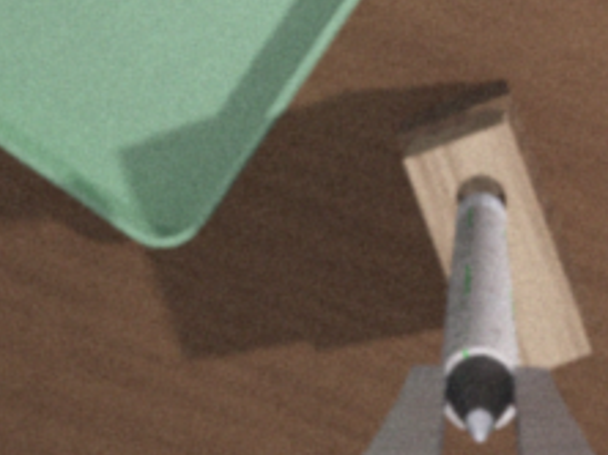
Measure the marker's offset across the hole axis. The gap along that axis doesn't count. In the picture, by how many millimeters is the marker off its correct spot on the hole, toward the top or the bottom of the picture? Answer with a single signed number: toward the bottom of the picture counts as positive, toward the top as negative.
-1 mm
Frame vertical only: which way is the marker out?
Toward the top
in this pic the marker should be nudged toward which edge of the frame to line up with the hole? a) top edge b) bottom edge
b
